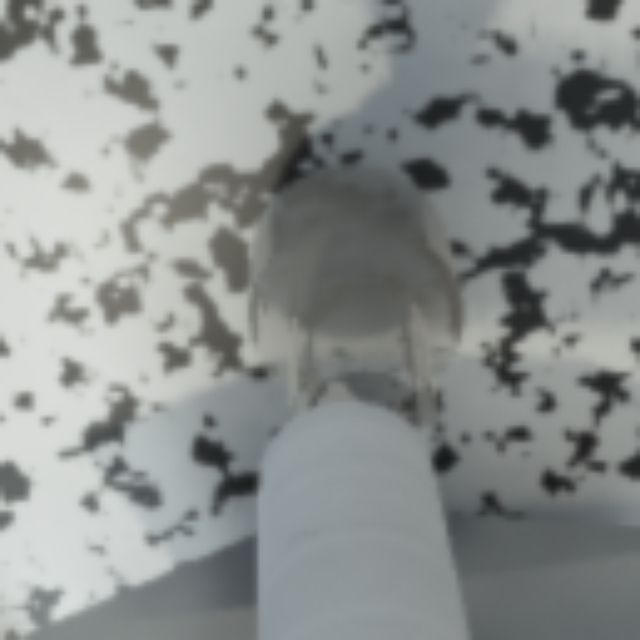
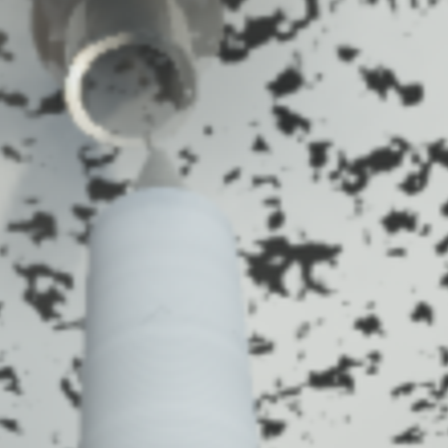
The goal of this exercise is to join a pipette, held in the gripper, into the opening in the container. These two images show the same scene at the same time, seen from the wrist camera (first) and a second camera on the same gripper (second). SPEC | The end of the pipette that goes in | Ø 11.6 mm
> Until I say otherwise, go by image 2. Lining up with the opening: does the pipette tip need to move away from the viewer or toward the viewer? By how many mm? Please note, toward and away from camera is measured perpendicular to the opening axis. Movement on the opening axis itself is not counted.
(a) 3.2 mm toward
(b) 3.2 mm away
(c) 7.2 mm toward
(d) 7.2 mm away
c
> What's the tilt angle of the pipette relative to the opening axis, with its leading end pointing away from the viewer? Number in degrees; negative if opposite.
-5.4
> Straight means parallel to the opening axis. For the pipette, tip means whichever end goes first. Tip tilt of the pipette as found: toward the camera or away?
As found, the tip is tilted 5.4° toward the camera.
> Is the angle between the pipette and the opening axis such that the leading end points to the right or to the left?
right
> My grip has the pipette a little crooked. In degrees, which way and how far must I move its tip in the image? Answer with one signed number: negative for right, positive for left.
1.7°
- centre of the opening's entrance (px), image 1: x=364, y=419
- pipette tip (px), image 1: x=336, y=390
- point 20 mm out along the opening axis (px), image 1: x=373, y=530
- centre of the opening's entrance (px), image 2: x=131, y=91
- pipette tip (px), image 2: x=158, y=155
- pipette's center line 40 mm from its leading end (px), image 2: x=166, y=392
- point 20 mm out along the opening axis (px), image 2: x=135, y=169
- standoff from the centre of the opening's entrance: 4.5 mm
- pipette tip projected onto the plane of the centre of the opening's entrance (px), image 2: x=156, y=138
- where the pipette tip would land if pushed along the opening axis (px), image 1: x=335, y=368
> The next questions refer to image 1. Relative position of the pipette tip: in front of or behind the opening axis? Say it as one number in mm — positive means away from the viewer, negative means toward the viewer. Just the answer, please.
-7.2
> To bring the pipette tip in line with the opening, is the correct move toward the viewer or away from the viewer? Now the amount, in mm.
away, 7.2 mm
